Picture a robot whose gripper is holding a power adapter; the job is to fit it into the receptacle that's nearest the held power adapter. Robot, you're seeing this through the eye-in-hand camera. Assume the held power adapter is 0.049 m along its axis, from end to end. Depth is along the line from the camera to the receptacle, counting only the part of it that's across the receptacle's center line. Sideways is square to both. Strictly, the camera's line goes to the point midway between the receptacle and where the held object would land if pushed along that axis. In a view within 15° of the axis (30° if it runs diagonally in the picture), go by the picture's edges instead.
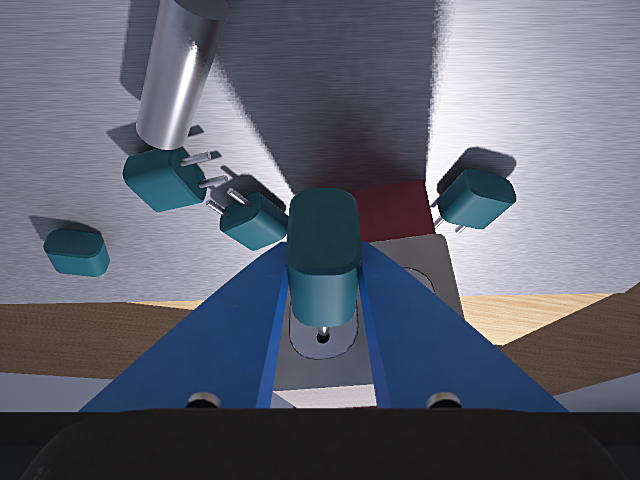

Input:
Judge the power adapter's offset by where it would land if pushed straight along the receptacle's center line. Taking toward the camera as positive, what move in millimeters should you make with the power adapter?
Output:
-3 mm
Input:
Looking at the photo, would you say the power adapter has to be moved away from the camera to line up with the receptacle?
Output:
Yes
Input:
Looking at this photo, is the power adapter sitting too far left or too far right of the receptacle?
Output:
It's sitting too far right.
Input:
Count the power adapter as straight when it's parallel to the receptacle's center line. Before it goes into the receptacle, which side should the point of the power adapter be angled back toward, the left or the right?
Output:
It should be angled back toward the right.
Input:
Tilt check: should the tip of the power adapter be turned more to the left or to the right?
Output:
right
